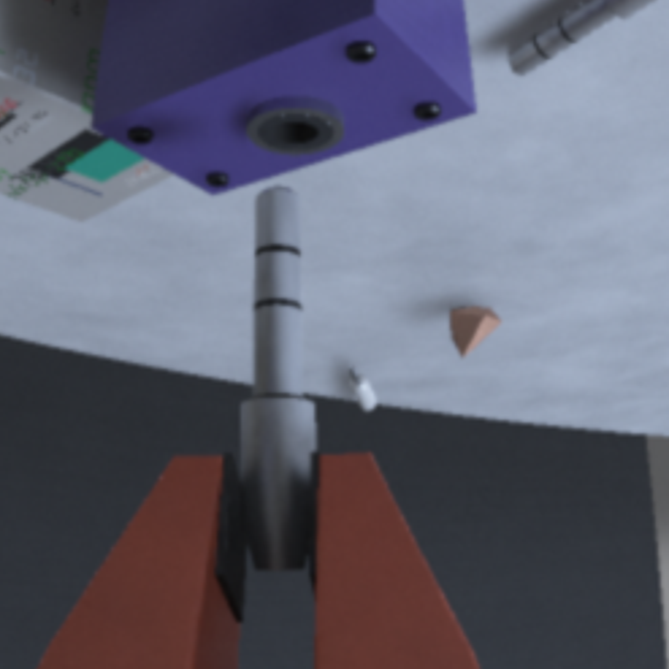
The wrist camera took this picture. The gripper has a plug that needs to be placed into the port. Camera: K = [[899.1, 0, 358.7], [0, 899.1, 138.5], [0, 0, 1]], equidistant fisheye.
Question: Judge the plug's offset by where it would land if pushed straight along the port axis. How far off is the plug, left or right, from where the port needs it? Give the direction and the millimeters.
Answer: 2.4 mm left
